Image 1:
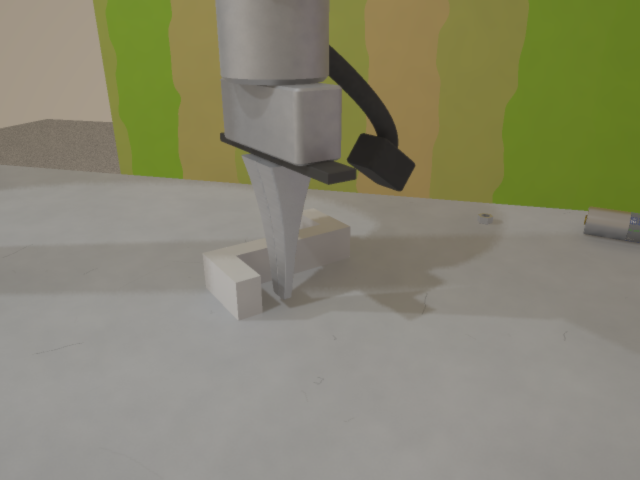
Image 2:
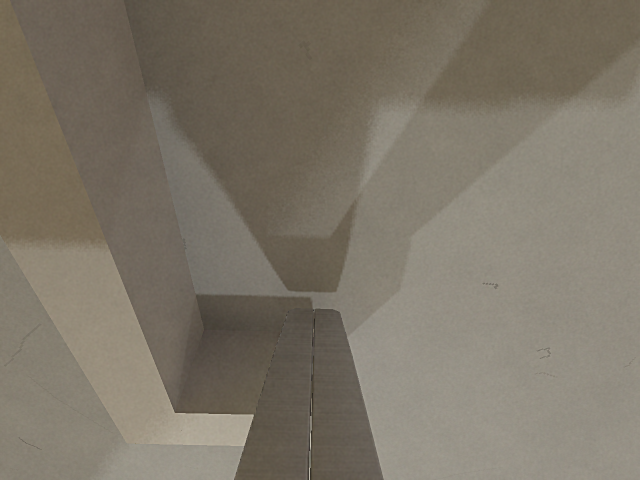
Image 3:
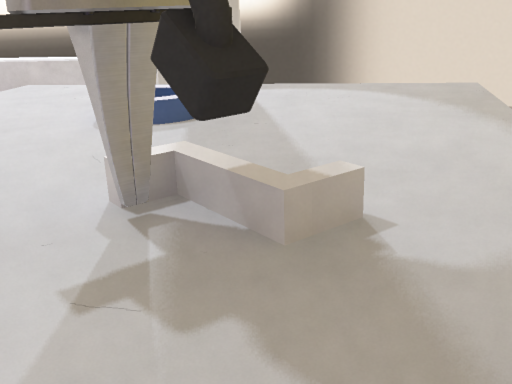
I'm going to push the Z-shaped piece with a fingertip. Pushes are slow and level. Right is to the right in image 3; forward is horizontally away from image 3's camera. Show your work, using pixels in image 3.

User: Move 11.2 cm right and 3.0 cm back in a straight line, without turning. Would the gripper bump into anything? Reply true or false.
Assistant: Path of the gripper's tip: [134, 203] to [346, 216]
Height above the table: 0.7 cm to 0.7 cm
After 4.2 cm, a finger hits the Z-shaped piece at [222, 168].
Answer: true
